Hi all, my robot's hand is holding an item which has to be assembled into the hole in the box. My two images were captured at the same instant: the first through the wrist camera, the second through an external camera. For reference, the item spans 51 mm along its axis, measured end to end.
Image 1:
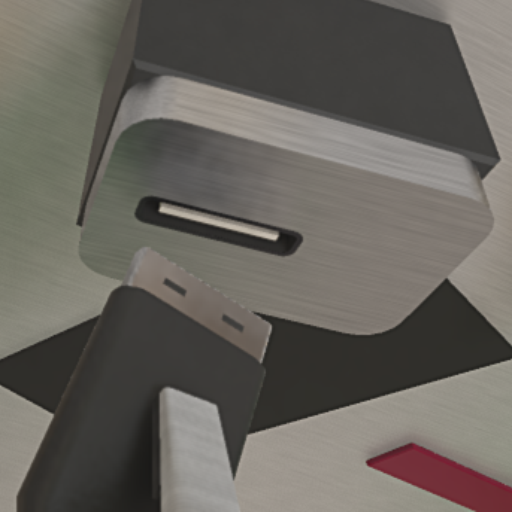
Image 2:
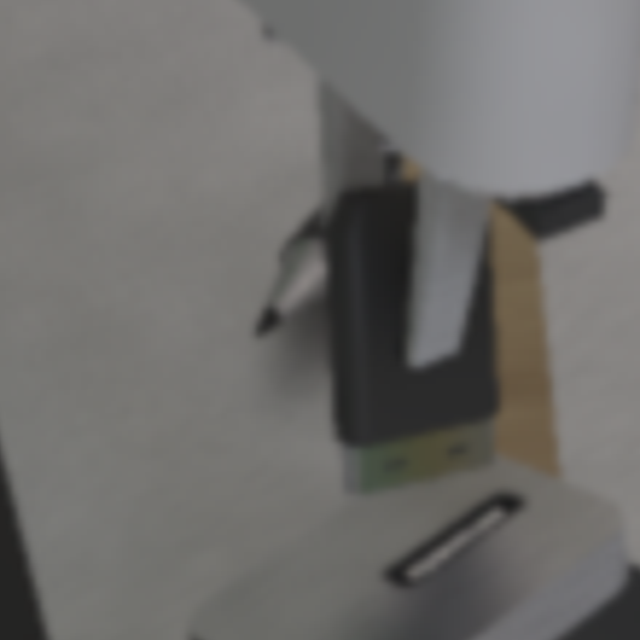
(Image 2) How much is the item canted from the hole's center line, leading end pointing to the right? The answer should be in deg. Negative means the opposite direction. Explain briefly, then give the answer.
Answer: Leading end at (420, 478)
50 mm back along its center line: (405, 188)
If it were straight, that would be at (391, 219)
The difference has a component of 17.0 px to the right
At about 5.98 px/mm, that's 17.0 / 5.98 = 2.8 mm
Its back end leans asin(2.8 / 50) = 3° that way, so its leading end points to the left
So: -3
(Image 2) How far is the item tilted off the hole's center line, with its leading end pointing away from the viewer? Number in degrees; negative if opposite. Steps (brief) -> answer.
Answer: If it were straight, the item would be seen about 58° from end-on
It's seen about 75° from end-on
Its back end leans 75 - 58 = 17° away from the viewer, so its leading end points toward the viewer
So: -17
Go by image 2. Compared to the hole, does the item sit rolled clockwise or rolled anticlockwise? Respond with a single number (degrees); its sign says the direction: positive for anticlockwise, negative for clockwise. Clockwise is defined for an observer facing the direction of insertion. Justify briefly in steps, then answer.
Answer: Across its leading end, its midline runs from (348, 495) to (491, 461)
Matched to the hole, that would run from (360, 498) to (478, 458)
So it's rolled about 14° clockwise
So: -14
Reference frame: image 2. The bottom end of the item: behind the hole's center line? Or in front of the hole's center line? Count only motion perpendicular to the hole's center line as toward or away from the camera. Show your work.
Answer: Image 2: leading end at (420, 478), hole at (455, 538)
Image 1: leading end at (204, 289), hole at (219, 227)
Let g be the gap along the axis, d the offset away from image 2's camera, and s the offset to the right in image 2
s ≈ -4.7 mm
In image 2 it looks 10.7 mm out along the axis: 0.84 g + 0.55 d = 10.7
In image 1 it looks -2.5 mm across the axis (right is positive): -0.88 d - 0.47 s = -2.5
Solving: g = 9.2 mm, d = 5.4 mm
So: Behind
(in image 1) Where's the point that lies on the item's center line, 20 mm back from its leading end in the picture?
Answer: (166, 390)
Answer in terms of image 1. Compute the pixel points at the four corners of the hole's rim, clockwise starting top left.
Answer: (147, 198), (299, 236), (287, 253), (139, 217)
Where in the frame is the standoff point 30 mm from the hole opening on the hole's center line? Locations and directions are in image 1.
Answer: (217, 376)
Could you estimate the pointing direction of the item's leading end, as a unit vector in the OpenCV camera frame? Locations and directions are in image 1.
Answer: [0.36, -0.73, 0.58]
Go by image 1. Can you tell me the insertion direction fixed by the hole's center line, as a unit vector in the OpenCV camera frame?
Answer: [0.09, -0.70, 0.71]
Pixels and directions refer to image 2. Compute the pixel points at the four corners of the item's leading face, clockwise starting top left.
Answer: (341, 492), (483, 459), (498, 464), (355, 498)
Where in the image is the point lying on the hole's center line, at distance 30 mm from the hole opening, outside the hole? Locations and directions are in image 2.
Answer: (438, 385)
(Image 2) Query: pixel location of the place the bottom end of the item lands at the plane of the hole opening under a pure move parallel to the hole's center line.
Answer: (426, 525)
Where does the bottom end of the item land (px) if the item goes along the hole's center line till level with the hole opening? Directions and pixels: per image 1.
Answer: (205, 249)
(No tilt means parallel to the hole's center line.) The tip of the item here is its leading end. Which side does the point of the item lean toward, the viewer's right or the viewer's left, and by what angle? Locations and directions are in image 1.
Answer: The viewer's right, 17°
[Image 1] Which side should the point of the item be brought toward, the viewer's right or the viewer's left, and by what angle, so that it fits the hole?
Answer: The viewer's left, 17°
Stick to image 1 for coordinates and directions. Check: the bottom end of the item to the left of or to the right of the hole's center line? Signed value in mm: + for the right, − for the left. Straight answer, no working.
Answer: -2.4
